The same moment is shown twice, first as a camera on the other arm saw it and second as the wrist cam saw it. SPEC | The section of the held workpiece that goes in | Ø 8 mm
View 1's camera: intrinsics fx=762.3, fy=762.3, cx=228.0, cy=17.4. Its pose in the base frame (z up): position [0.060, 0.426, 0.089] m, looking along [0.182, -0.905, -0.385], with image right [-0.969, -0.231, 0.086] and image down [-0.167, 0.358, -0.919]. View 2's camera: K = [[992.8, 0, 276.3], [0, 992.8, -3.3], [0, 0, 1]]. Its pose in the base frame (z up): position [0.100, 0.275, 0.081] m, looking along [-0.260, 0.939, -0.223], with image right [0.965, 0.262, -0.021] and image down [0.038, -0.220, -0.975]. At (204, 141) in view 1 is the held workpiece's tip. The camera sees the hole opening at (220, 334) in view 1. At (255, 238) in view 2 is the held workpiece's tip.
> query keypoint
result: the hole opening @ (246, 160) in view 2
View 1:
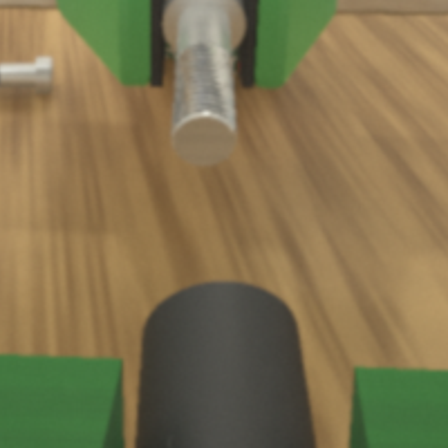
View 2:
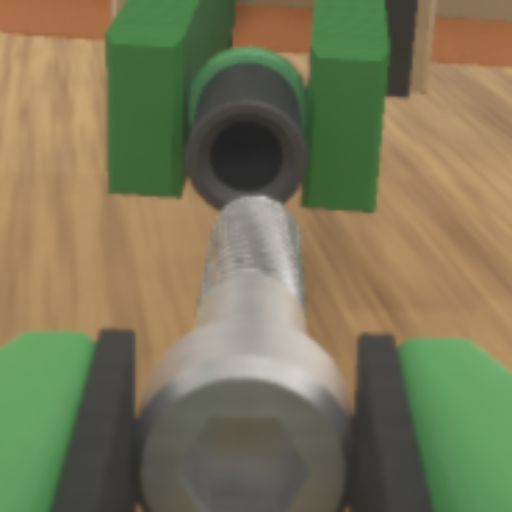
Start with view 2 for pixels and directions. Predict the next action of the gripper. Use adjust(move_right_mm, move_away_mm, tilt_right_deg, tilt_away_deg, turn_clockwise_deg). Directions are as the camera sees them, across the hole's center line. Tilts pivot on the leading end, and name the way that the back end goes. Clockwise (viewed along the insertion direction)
adjust(-1.0, 1.4, 1, 1, 0)
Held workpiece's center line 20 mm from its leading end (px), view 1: (204, 54)
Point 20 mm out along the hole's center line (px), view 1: (213, 185)
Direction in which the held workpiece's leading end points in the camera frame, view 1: [0.03, 0.47, -0.88]
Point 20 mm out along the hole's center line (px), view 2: (243, 226)
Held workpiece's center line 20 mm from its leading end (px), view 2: (249, 349)
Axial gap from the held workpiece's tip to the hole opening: 26.2 mm
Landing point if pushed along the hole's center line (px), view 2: (255, 149)
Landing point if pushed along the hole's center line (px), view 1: (209, 323)
